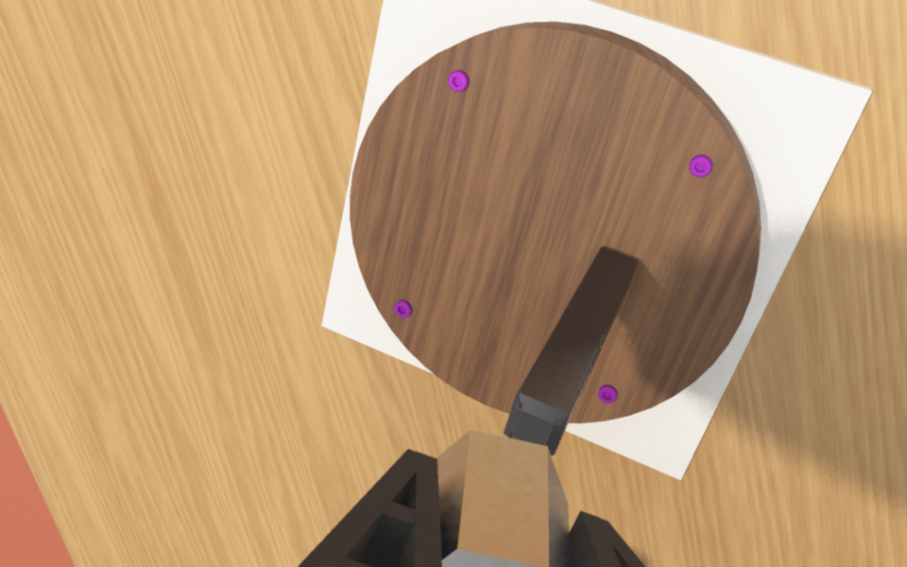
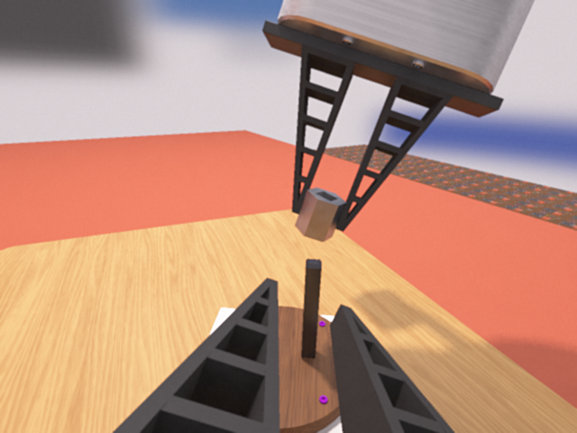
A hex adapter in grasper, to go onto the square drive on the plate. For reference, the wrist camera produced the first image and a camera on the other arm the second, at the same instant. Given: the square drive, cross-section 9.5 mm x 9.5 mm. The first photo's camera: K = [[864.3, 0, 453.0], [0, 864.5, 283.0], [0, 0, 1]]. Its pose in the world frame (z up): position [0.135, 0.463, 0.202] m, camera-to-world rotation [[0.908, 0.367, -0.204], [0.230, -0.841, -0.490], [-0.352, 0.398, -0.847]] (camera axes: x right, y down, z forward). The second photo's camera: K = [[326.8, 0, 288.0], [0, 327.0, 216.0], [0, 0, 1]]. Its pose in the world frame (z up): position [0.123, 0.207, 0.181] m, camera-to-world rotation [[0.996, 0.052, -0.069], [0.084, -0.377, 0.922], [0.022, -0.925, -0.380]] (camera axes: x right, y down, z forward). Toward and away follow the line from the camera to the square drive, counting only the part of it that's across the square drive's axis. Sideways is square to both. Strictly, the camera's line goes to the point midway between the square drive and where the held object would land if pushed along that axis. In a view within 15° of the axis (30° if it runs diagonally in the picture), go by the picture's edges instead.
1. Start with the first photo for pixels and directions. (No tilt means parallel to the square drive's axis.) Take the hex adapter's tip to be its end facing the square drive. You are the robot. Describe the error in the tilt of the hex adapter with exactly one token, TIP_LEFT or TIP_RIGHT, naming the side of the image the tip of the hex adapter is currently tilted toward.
TIP_LEFT

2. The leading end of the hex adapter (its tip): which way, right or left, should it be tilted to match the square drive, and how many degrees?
Right, 16°

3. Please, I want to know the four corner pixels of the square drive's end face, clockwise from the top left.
(517, 403), (561, 422), (547, 457), (505, 438)

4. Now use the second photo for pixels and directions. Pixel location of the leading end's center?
(313, 231)

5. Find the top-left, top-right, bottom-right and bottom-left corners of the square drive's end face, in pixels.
(307, 257), (320, 258), (320, 265), (306, 264)

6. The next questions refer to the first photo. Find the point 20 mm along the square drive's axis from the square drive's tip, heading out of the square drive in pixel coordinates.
(495, 504)

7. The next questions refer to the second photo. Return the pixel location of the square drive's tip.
(313, 261)

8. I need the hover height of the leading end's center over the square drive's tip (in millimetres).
18

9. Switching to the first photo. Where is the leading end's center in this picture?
(494, 486)

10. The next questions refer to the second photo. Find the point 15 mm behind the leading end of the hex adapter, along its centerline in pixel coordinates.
(322, 208)

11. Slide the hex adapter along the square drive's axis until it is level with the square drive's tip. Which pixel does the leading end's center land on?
(311, 260)

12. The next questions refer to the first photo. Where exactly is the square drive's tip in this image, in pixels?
(532, 430)

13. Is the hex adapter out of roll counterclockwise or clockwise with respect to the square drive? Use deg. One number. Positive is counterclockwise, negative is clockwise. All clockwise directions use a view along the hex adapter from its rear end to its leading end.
-28

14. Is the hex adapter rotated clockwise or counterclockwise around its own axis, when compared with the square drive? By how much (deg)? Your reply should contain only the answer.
28° clockwise

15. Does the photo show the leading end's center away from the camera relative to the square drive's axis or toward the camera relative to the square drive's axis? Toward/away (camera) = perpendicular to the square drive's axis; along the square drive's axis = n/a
Toward

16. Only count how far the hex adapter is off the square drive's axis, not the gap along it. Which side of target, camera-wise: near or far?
Near.

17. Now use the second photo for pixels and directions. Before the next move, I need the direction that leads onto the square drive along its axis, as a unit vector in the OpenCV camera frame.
[-0.02, 0.92, 0.38]

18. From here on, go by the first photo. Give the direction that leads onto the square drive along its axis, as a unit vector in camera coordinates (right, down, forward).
[0.35, -0.40, 0.85]

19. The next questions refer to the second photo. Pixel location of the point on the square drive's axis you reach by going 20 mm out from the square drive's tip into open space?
(315, 230)

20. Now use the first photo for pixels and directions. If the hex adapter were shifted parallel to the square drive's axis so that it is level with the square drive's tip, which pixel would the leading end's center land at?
(528, 420)

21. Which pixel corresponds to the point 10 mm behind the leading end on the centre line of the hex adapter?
(490, 536)
